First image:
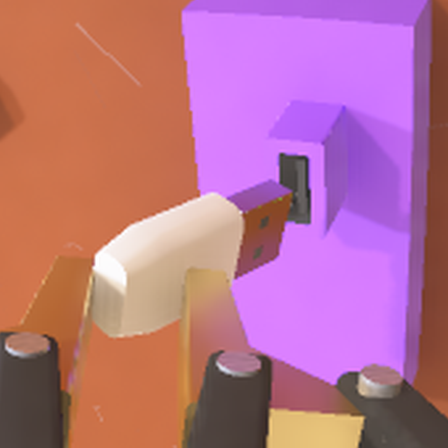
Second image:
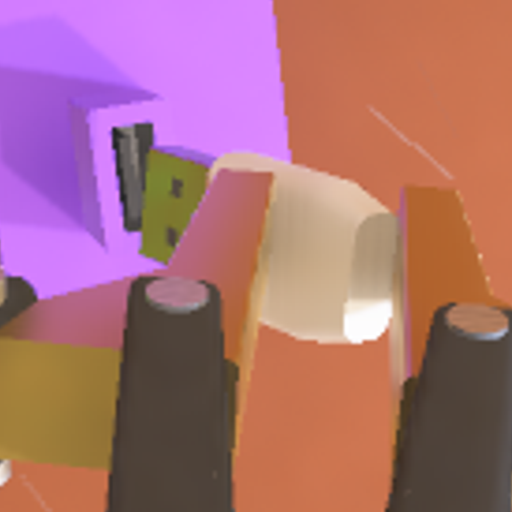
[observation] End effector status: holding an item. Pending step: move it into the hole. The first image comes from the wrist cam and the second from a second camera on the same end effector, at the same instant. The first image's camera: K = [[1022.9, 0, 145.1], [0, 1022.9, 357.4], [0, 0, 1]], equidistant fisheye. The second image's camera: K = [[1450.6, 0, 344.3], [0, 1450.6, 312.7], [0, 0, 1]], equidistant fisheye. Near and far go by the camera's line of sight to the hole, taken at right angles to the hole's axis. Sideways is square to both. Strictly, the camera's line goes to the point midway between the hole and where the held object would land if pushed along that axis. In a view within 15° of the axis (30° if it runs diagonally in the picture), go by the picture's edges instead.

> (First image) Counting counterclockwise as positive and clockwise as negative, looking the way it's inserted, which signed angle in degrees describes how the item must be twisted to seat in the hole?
12°

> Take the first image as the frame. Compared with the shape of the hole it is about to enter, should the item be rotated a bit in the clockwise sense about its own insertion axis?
No

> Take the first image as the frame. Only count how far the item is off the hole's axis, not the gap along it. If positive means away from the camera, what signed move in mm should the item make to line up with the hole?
+0.8 mm

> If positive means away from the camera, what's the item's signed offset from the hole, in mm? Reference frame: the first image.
-0.8 mm

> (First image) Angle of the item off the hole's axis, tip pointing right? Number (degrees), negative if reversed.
24

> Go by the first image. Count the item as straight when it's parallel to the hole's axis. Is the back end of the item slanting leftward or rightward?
It slants leftward.
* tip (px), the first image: (275, 218)
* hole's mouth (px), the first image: (295, 189)
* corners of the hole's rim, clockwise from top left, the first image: (277, 152), (309, 156), (311, 225), (281, 221)
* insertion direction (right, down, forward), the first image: [0.40, -0.60, 0.69]
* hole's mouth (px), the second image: (138, 177)
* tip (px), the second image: (159, 200)
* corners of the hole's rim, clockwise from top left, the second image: (110, 127), (152, 120), (166, 226), (124, 234)
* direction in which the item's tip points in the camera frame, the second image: [-0.69, -0.27, 0.68]
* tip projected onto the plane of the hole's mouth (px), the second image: (138, 185)
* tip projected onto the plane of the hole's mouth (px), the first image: (295, 184)
